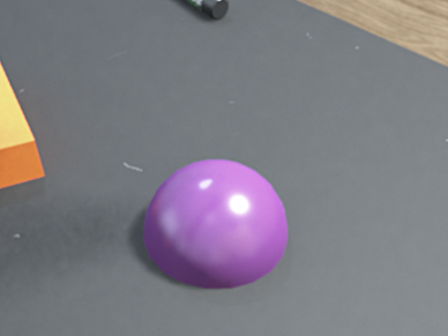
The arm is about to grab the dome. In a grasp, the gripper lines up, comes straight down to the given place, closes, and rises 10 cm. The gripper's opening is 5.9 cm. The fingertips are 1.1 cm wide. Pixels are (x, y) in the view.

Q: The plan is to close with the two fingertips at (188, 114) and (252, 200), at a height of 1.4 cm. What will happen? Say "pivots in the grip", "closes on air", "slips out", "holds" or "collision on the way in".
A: collision on the way in
